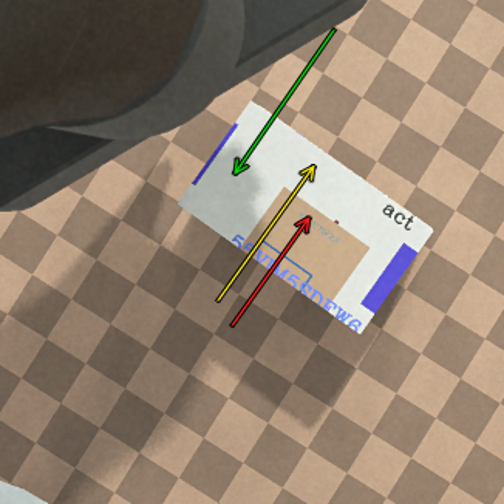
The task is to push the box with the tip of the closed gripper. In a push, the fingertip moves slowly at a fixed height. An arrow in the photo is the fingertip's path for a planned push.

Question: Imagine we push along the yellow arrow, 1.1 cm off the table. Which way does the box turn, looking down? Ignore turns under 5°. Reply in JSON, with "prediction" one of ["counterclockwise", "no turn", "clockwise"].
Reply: {"prediction": "clockwise"}
